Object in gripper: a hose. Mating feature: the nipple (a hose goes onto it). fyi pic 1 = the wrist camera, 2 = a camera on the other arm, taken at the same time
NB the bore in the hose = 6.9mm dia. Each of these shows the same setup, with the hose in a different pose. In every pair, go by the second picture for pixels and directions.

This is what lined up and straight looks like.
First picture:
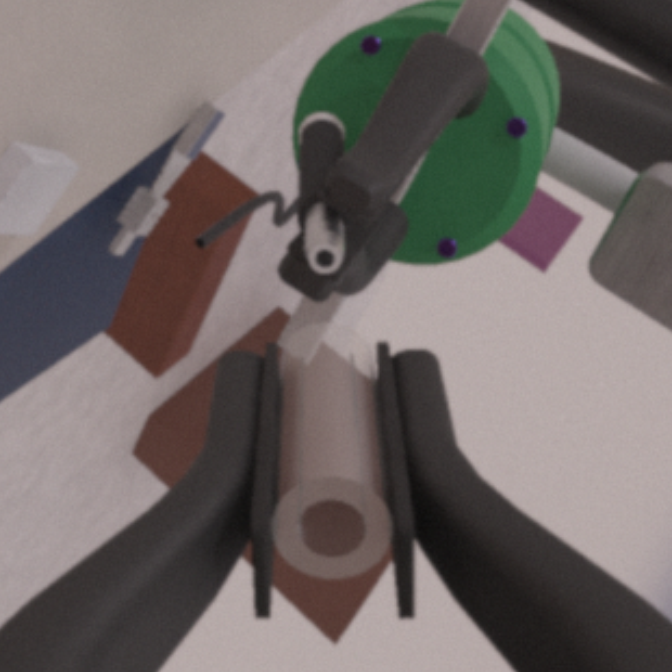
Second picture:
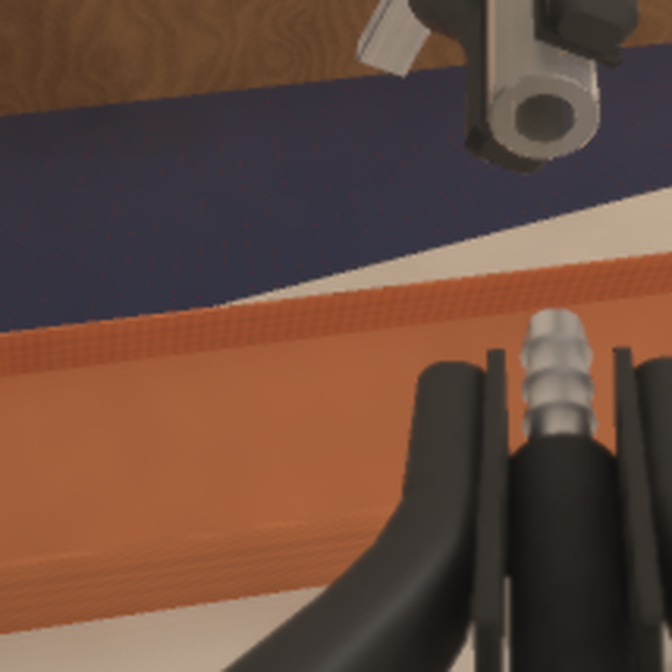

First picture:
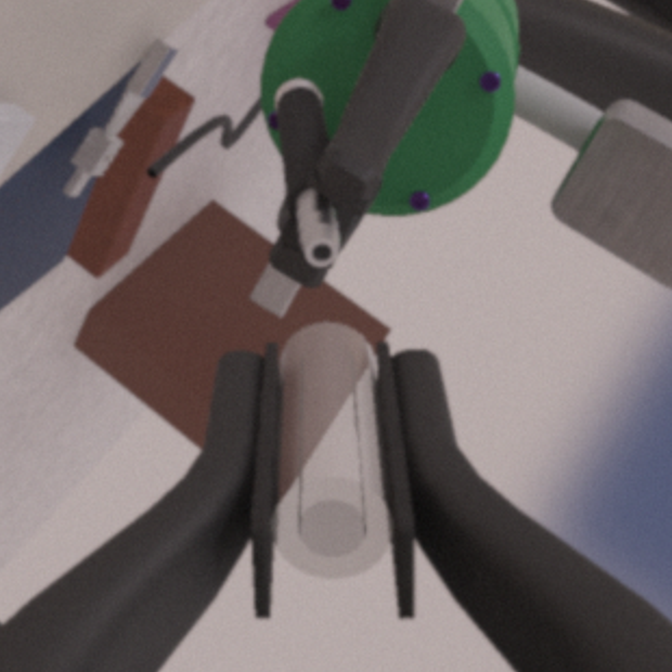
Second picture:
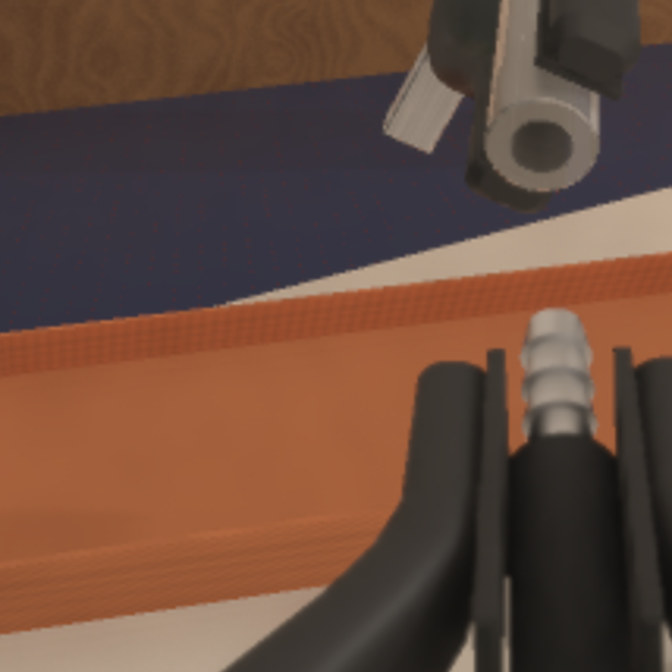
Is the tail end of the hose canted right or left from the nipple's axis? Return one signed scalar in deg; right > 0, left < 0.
4
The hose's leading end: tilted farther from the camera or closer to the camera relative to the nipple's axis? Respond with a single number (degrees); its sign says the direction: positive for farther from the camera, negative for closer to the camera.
-7

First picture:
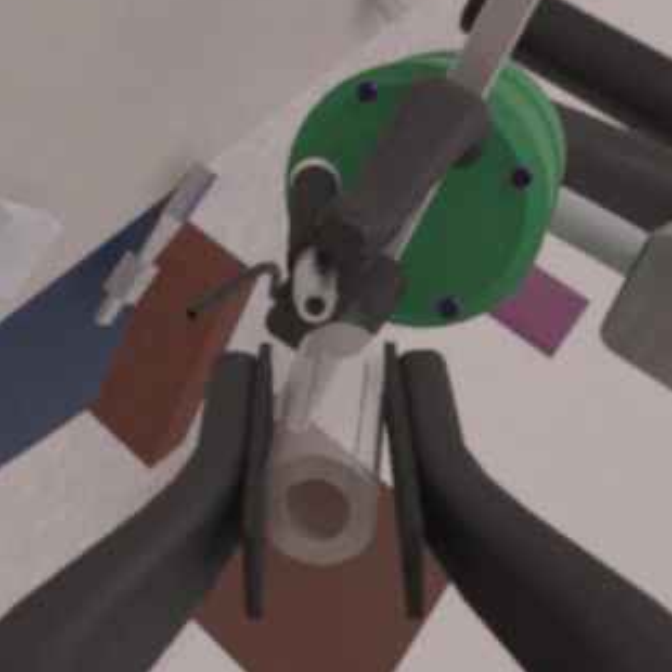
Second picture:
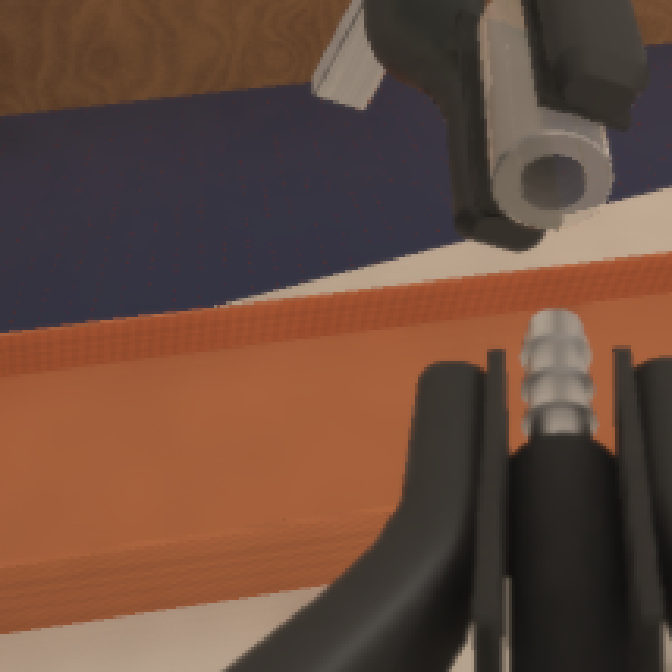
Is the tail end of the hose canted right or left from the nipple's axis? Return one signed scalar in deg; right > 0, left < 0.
-3
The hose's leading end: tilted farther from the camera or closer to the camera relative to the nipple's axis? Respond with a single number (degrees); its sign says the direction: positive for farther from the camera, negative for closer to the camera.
-6
